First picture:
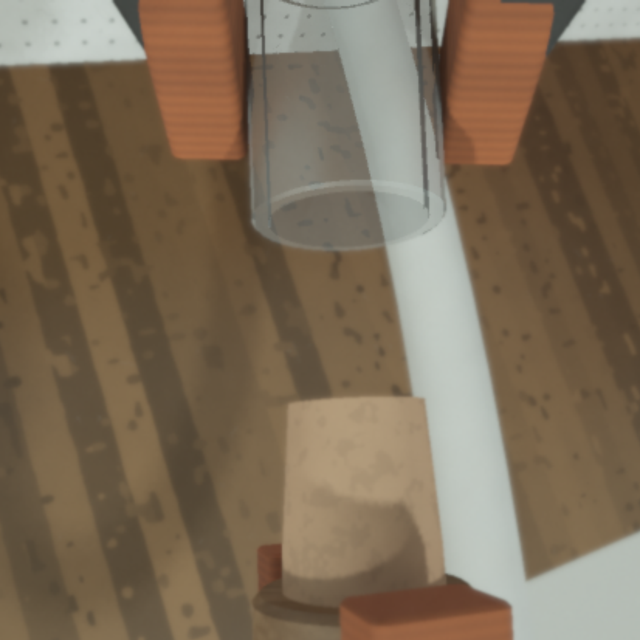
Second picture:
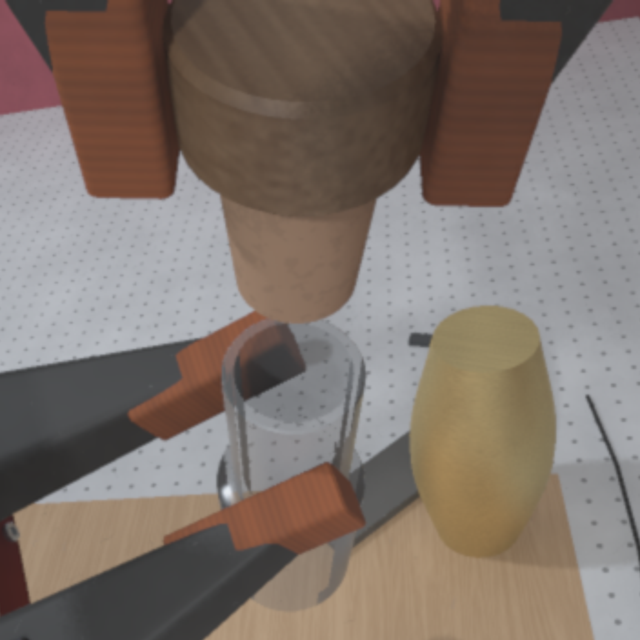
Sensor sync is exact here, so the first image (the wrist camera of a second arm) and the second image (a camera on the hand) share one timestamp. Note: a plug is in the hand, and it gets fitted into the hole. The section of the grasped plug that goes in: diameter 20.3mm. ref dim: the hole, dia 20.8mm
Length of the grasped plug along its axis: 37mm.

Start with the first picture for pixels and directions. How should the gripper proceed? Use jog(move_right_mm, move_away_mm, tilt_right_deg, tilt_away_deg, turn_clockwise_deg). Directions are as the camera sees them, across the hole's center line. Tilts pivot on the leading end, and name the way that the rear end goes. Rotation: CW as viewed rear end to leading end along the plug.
jog(0.0, 0.0, 0, 0, 0)
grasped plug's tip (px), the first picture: (356, 402)
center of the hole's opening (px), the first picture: (348, 222)
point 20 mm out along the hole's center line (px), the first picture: (355, 376)
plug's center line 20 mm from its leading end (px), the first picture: (362, 559)
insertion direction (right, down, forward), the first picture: [-0.04, -1.00, 0.04]
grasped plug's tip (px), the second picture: (296, 275)
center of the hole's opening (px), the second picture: (293, 370)
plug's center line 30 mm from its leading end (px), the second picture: (301, 81)
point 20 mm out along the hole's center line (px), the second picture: (295, 291)
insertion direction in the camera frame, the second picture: [-0.01, 0.45, 0.89]
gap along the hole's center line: 23.3 mm
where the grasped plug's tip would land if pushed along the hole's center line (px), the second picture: (293, 370)
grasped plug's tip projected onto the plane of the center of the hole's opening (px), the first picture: (348, 222)
